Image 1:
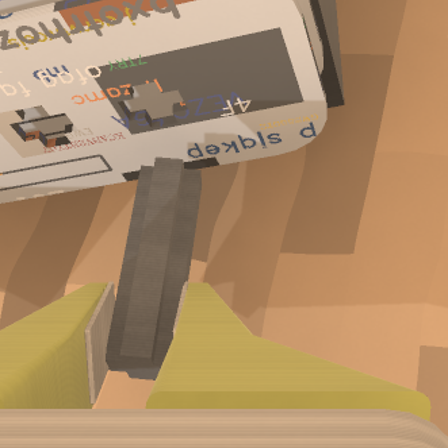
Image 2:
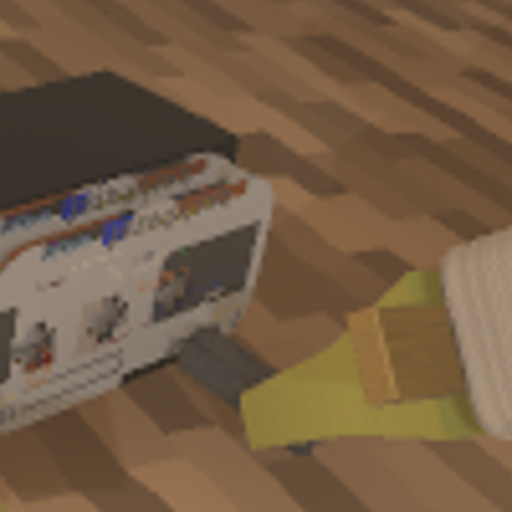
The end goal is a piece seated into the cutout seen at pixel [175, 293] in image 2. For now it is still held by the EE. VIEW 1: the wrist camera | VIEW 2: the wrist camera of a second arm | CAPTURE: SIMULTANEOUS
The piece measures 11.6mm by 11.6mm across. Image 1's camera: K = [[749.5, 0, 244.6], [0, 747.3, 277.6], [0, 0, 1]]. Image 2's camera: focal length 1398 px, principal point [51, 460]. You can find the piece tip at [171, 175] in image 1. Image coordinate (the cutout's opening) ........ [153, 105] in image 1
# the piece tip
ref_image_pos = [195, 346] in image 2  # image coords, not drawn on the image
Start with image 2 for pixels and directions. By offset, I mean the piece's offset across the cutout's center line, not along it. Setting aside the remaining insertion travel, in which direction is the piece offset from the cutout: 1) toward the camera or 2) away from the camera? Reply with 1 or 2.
2

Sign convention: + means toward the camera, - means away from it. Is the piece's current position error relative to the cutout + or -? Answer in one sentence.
The error is -.

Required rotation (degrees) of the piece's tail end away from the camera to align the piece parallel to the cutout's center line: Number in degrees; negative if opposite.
5

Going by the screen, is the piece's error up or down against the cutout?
The error is down on the screen.

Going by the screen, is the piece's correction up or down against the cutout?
The correction is up on the screen.

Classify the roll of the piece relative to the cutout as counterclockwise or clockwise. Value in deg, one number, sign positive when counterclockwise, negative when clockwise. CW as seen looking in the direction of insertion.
-16

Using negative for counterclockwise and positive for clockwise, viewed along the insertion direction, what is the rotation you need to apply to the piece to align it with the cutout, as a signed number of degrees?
-16°

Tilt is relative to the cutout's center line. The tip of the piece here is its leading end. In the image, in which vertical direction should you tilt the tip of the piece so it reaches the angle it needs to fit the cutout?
Down

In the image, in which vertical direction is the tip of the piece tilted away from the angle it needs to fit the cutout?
Up
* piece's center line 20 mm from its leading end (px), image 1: [157, 265]
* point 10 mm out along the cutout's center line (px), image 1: [150, 148]
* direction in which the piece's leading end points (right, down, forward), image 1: [0.09, -0.89, 0.44]
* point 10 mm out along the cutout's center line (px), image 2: [206, 311]
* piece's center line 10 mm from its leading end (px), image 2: [223, 367]
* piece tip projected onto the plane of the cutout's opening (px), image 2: [168, 330]
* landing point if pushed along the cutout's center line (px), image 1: [173, 138]

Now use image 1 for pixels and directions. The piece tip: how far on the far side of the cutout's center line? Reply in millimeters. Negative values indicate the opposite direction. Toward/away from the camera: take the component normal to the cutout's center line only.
9.5

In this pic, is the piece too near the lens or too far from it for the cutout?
Too far
